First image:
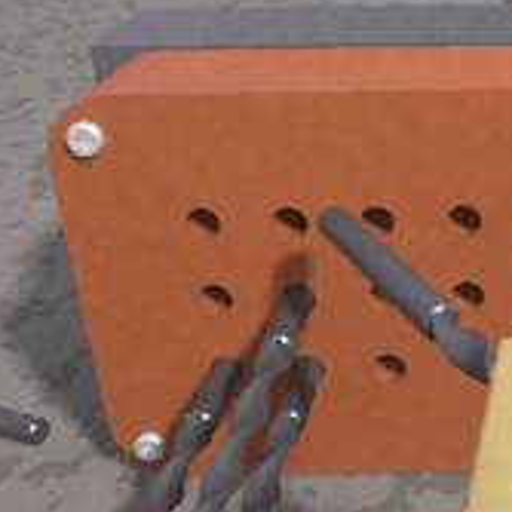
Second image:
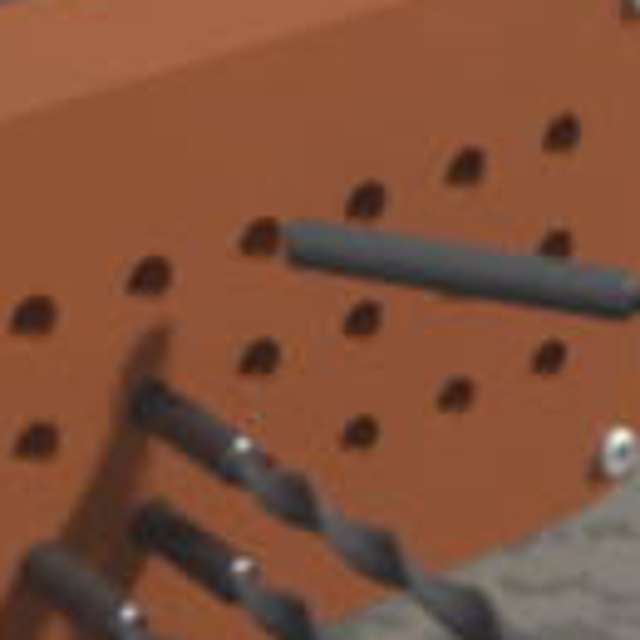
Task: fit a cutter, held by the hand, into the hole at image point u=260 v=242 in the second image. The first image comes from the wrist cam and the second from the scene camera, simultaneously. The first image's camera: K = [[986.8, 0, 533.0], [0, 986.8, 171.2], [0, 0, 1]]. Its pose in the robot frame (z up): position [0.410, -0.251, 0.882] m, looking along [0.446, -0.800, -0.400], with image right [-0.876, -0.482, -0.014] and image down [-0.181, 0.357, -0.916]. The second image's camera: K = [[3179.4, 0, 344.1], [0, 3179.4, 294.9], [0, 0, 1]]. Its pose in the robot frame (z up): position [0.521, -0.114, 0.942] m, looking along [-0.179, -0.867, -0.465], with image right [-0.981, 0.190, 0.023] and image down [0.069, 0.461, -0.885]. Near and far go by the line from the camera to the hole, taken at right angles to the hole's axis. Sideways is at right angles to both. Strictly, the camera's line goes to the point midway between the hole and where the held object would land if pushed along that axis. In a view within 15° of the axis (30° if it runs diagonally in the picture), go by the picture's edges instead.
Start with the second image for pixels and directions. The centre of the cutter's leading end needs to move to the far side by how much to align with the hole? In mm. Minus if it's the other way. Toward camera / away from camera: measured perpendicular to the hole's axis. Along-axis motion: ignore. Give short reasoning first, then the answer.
The second image: leading end at (290, 242), hole at (260, 242)
The first image: leading end at (332, 220), hole at (376, 222)
Let g be the gap along the axis, d the offset away from the second image's camera, and s the offset downward in the second image
s ≈ -1.2 mm
In the second image it looks 2.0 mm out along the axis: 0.72 g + 0.7 d = 2.0
In the first image it looks -5.0 mm across the axis (right is positive): 0.95 d - 0.31 s = -5.0
Solving: g = 8.3 mm, d = -5.7 mm
So: 5.7
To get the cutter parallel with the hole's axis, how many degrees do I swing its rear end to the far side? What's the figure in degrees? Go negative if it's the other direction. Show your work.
If it were straight, the cutter would be seen about 46° from end-on
It's seen about 74° from end-on
Its rear end leans 74 - 46 = 28° to the far side, so its leading end points to the near side
So: -28
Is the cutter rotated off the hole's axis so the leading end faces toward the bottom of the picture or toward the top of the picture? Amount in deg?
down, 20 degrees
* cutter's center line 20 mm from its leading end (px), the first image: (409, 292)
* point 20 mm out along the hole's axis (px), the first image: (349, 305)
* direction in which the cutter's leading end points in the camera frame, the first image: [-0.55, -0.33, 0.77]
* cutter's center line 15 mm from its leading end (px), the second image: (477, 272)
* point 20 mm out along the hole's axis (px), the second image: (423, 337)
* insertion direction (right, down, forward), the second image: [-0.64, -0.37, 0.67]
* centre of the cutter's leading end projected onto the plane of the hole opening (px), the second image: (224, 205)
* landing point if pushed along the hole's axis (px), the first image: (345, 190)
